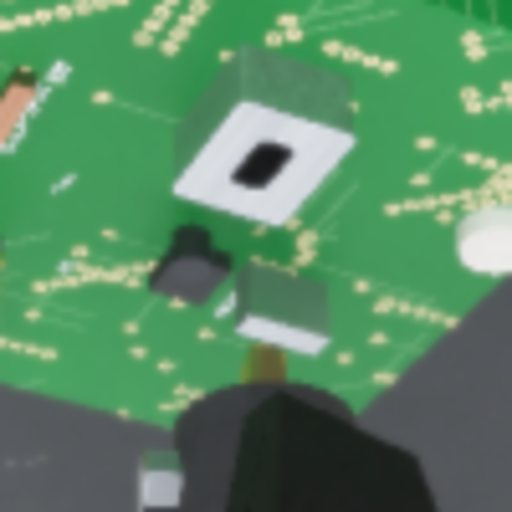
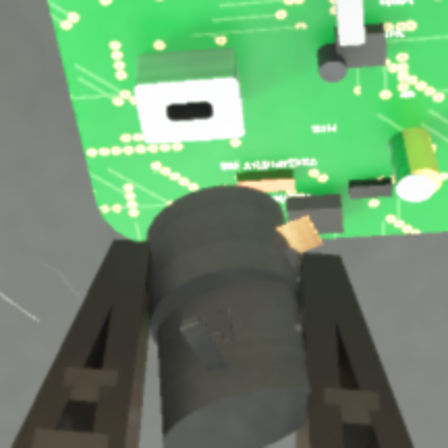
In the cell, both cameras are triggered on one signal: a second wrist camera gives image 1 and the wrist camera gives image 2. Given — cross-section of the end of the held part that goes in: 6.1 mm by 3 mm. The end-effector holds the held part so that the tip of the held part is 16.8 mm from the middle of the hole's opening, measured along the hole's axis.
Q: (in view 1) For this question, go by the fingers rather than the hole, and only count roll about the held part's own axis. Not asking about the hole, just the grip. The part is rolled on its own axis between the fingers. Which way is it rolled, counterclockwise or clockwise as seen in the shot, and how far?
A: Counterclockwise, 26°

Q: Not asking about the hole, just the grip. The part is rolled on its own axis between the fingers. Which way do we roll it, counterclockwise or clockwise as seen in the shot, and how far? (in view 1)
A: Clockwise, 26°

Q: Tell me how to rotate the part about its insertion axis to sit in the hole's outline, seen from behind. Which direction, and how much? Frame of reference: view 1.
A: Clockwise, 17 degrees

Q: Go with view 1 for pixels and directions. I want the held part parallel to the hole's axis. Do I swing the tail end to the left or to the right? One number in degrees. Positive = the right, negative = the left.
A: -1

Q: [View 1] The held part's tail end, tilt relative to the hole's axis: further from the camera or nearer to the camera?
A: Further

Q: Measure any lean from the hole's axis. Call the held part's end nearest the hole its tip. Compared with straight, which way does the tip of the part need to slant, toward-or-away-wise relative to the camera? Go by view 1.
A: Away from the camera

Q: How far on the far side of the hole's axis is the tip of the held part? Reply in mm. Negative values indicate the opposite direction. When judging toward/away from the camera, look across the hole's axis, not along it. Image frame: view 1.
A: 3.3
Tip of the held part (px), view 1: (261, 359)
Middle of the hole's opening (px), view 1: (262, 165)
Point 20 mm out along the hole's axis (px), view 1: (267, 373)
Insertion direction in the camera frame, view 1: [0.03, -0.66, 0.75]
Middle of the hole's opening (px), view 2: (189, 111)
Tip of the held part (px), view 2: (210, 198)
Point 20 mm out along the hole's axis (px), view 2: (186, 226)
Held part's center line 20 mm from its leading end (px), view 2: (227, 332)
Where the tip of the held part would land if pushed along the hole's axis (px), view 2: (210, 103)
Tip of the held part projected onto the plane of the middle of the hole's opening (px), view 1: (258, 189)
